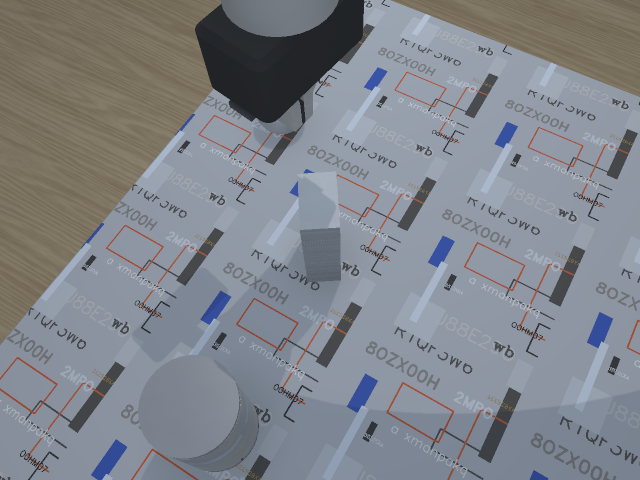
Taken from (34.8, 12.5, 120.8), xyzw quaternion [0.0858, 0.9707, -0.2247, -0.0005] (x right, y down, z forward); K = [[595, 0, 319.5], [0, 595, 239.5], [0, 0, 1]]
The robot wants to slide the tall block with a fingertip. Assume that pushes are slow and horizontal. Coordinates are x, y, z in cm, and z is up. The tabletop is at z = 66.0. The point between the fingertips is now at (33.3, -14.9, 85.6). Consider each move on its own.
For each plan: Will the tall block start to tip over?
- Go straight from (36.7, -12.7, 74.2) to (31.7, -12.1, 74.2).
Yes
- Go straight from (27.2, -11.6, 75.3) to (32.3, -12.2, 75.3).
Yes
